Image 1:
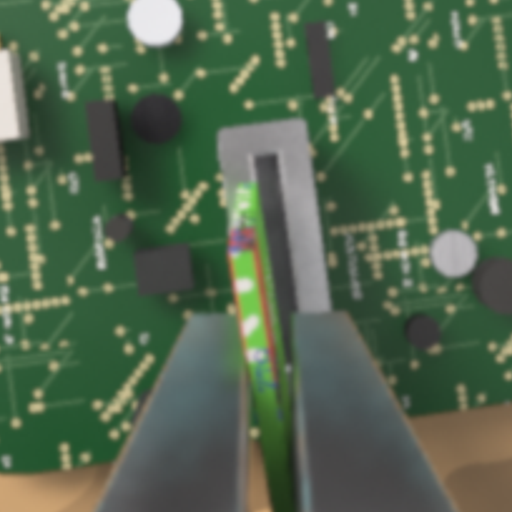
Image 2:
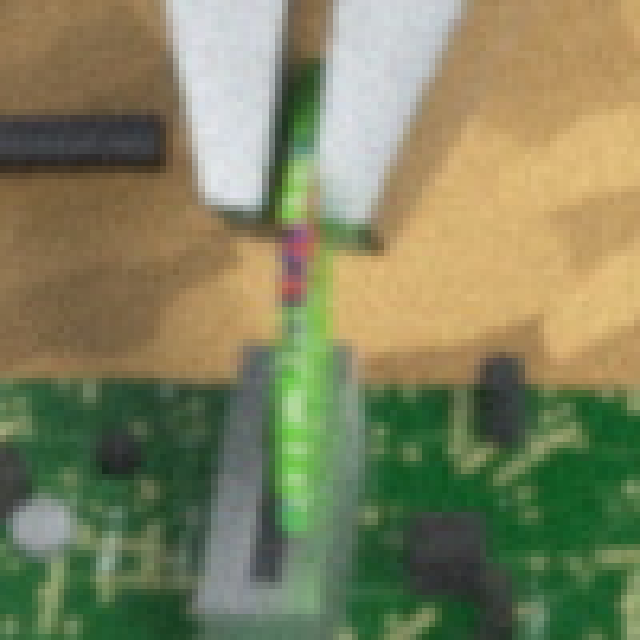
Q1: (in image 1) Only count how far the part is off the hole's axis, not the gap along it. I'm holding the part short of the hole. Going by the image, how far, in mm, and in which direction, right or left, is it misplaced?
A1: 2 mm, left

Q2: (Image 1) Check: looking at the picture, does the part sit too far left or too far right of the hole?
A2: Too far left

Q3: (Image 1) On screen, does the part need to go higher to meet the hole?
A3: Yes

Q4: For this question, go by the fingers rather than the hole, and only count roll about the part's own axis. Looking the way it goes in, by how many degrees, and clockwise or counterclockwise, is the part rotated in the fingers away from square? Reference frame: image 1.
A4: It's rotated 7° counterclockwise away from square.

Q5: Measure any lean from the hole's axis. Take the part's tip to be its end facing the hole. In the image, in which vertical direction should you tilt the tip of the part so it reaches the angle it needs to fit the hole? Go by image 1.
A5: Down

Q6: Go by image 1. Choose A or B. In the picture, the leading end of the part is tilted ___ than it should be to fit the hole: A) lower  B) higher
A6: B

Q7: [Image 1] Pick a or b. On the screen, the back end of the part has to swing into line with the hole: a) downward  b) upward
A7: b

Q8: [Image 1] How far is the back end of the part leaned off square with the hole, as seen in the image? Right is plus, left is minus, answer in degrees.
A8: -3°

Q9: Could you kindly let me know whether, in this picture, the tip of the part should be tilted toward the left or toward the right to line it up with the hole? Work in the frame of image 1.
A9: The tip should be tilted toward the left.

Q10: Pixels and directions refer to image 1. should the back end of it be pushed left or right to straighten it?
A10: right
